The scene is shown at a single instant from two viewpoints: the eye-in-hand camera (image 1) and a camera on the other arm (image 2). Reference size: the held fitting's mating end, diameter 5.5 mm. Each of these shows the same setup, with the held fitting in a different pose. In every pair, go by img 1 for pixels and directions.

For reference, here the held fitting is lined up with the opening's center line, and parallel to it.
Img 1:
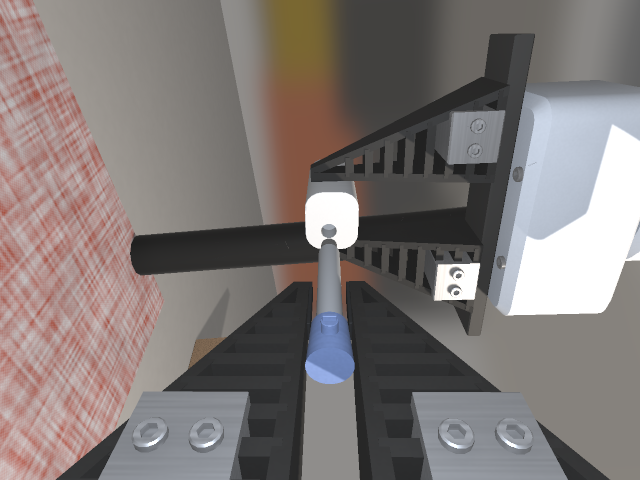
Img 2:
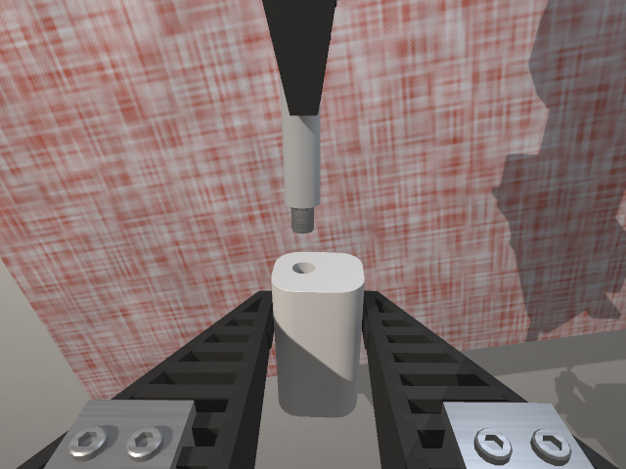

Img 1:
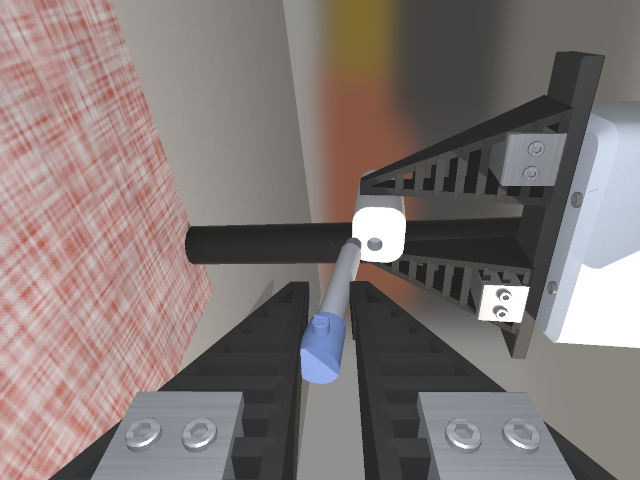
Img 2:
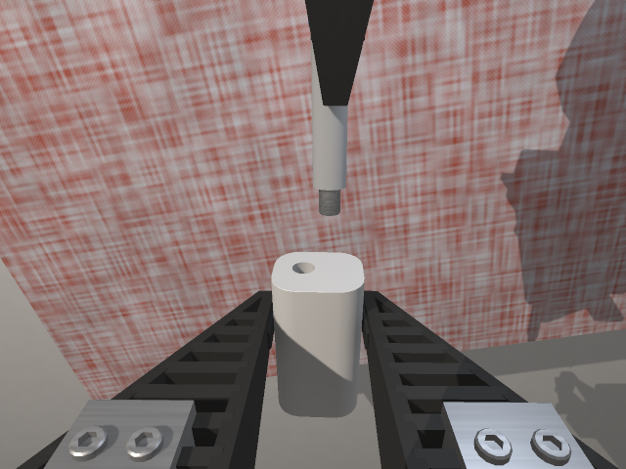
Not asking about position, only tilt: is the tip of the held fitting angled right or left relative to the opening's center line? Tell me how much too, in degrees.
Right, 5°
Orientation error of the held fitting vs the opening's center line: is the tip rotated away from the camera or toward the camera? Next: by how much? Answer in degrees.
Toward, 1°
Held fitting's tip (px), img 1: (353, 244)

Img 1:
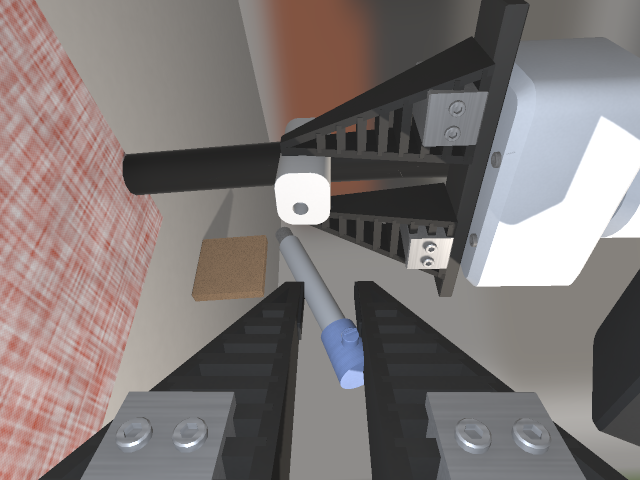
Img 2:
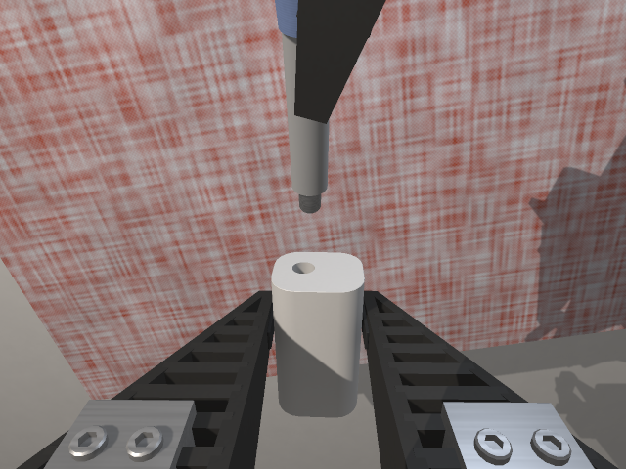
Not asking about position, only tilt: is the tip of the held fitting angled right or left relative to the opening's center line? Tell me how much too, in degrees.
Left, 24°
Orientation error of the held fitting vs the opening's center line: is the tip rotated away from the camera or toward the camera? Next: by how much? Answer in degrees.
Away, 5°
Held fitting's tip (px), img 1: (282, 233)

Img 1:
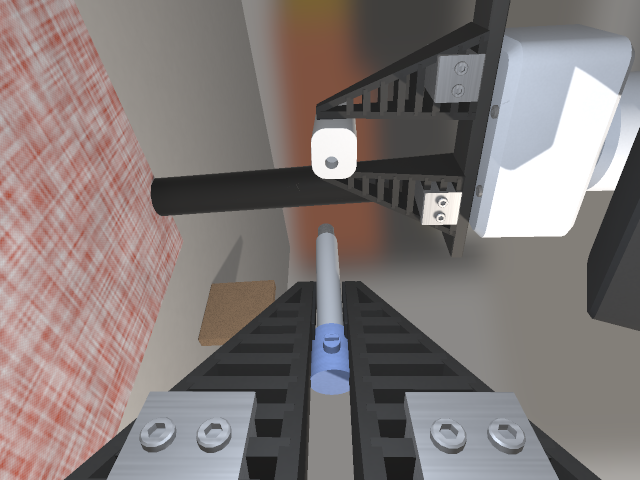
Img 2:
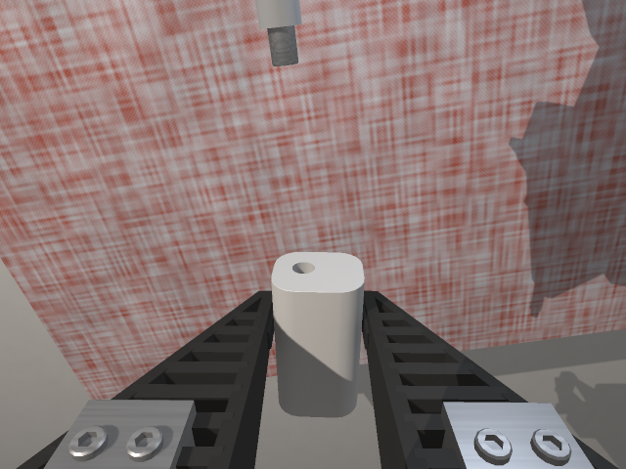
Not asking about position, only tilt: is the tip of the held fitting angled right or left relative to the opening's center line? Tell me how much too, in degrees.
Left, 4°
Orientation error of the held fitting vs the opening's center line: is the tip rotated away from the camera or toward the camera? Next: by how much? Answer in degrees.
Toward, 5°
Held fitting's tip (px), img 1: (325, 229)

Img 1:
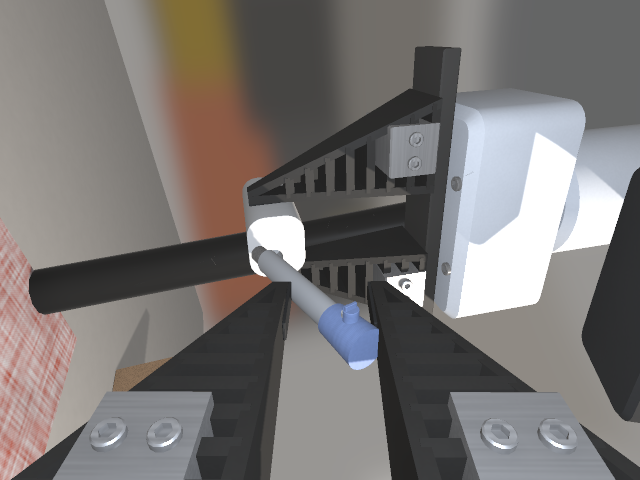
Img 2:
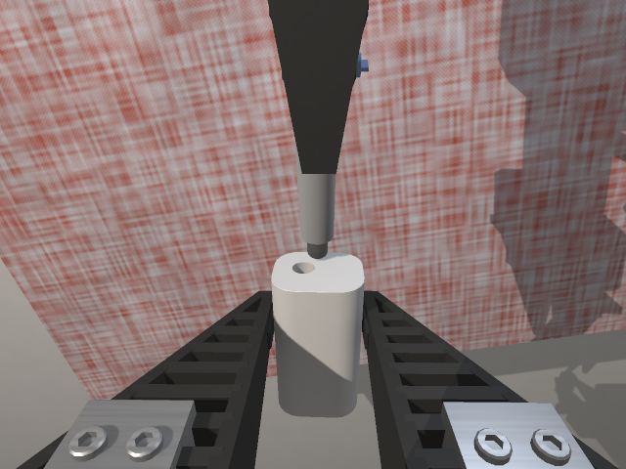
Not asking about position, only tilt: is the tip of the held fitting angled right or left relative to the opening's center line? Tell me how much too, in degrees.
Left, 22°
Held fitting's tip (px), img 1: (258, 253)

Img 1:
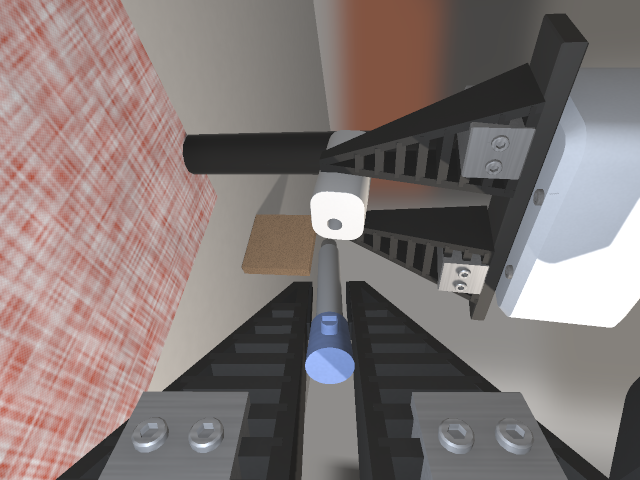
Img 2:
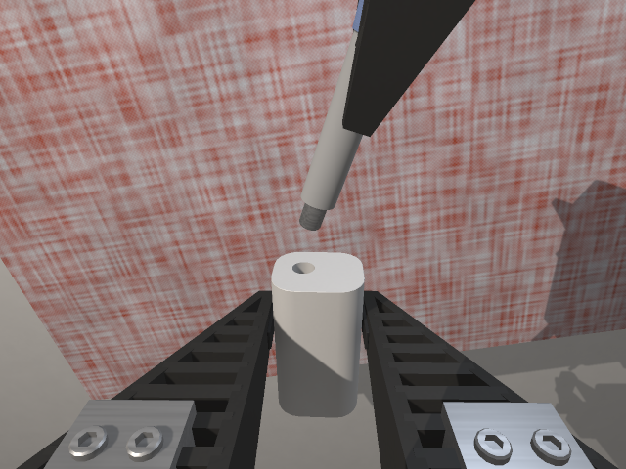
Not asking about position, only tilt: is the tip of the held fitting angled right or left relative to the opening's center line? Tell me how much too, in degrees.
Left, 6°
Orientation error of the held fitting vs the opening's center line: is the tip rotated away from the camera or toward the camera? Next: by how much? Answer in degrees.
Away, 19°
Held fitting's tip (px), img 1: (329, 245)
